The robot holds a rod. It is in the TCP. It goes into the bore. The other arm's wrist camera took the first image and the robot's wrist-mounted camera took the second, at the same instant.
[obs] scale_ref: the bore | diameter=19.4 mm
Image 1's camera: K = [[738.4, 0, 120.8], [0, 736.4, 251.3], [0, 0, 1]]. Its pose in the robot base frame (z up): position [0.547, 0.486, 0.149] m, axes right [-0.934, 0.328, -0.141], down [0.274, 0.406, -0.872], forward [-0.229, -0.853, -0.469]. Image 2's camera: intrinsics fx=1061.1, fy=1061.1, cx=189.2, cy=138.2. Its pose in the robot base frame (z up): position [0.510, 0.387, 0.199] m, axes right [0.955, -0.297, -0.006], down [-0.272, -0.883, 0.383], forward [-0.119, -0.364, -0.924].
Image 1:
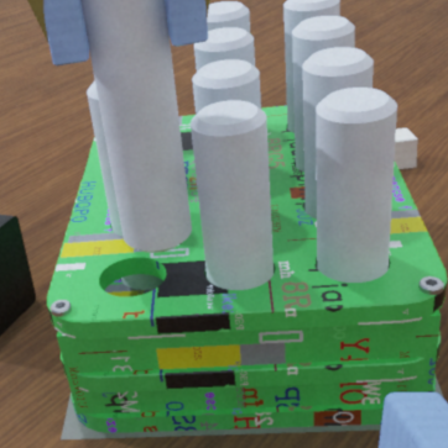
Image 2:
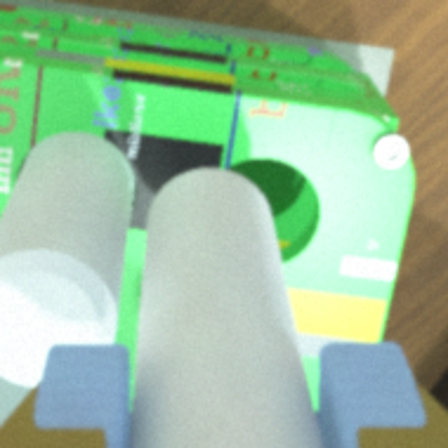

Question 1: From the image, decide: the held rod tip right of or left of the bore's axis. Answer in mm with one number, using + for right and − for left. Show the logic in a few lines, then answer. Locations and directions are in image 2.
Tip at [209, 222], bore at [261, 213]
Gap along the axis ≈ 14.3 mm
Pushed straight in, it lands at [207, 188]
Its miss has a component of 50.7 px left
Scale that way ≈ 6.19 px/mm
Offset = 50.7 / 6.19 = 8.2 mm
Answer: -8.2

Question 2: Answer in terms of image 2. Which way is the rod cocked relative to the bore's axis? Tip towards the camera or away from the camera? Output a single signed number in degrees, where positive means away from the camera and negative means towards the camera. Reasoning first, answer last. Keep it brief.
If it were straight, the rod would be seen about 22° from end-on
It's seen about 22° from end-on
Its rear end leans 22 - 22 = 0°
Answer: 0

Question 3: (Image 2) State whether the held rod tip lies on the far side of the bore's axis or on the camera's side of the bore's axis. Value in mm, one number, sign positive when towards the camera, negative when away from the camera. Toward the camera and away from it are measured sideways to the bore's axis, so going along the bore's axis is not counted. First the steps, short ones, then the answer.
Image 2: tip at [209, 222], bore at [261, 213]
Image 1: tip at [158, 237], bore at [132, 276]
Let g be the gap along the axis, d the offset away from image 2's camera, and s the offset to the right in image 2
s ≈ -8.2 mm
In image 2 it looks -0.1 mm out along the axis: 0.38 g + 0.92 d + 0.06 s = -0.1
In image 1 it looks 9.1 mm out along the axis: 0.82 g + 0.57 d - 0.05 s = 9.1
Solving: g = 14.5 mm, d = -5.5 mm
Answer: 5.5

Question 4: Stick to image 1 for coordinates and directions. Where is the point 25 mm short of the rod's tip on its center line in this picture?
[145, 154]

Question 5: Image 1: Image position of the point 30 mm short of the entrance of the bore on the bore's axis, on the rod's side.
[116, 183]

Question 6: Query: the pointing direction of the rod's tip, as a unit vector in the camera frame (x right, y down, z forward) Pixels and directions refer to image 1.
[0.15, 0.82, 0.55]

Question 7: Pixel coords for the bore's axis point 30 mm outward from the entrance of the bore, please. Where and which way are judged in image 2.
[276, 296]

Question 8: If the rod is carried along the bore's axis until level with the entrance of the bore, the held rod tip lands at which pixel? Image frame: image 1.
[164, 280]

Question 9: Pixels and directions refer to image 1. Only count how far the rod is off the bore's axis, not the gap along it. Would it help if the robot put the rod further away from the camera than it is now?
Yes

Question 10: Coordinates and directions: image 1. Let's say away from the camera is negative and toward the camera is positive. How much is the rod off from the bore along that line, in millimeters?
+4.5 mm
